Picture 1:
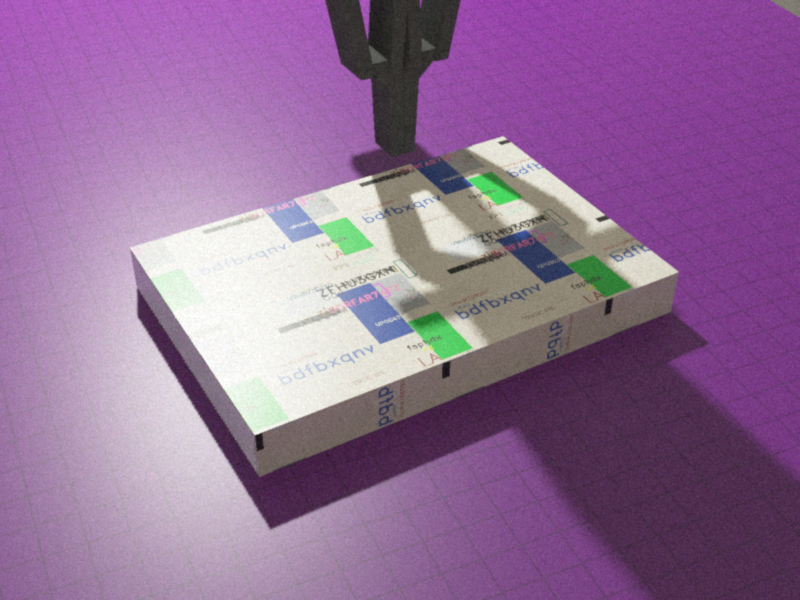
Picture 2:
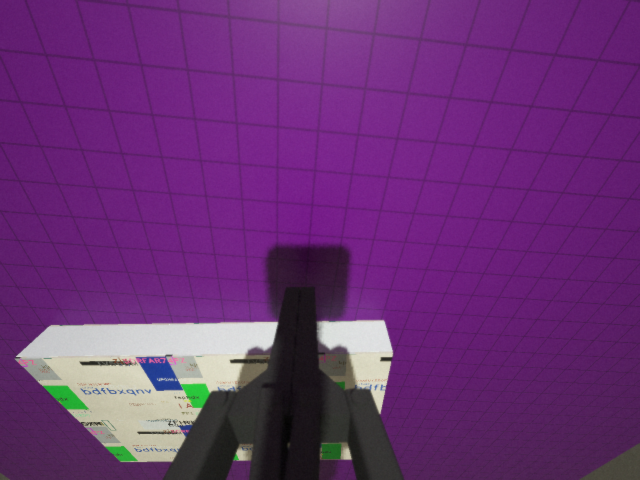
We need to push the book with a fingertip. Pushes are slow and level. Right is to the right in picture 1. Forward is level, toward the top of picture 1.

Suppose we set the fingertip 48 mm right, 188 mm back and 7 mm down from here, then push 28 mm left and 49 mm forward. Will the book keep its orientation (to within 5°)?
Yes.
